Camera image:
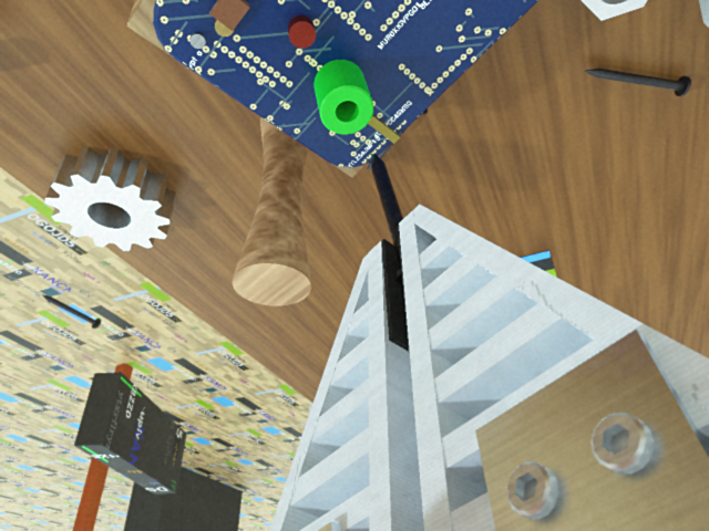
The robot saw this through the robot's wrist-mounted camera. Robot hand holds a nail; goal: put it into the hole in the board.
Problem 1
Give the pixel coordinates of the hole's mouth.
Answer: [347, 111]
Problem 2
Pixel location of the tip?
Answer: [374, 153]
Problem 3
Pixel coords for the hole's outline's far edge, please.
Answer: [350, 121]
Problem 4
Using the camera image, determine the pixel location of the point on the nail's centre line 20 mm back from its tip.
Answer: [394, 218]
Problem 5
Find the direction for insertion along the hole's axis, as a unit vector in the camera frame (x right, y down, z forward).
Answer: [-0.15, -0.71, 0.69]
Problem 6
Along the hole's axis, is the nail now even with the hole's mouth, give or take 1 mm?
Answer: no
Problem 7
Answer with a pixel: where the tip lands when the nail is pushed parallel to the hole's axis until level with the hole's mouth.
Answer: [358, 104]
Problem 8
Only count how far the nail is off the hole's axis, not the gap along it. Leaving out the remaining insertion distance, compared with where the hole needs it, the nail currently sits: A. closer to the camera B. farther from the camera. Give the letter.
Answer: A
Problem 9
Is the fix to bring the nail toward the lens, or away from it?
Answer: Away from the lens, 0.9 mm.
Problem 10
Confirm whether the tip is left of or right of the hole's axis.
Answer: right
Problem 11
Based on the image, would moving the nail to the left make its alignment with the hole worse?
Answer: No
